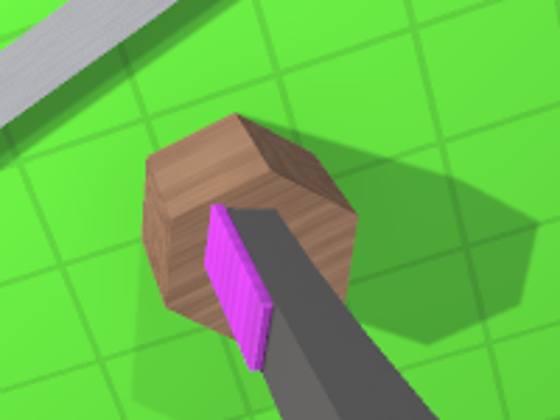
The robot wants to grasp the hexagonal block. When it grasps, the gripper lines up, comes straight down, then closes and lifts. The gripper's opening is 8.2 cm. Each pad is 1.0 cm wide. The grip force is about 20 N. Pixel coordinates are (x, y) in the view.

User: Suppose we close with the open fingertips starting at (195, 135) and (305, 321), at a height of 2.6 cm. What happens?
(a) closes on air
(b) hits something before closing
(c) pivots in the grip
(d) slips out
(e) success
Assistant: e
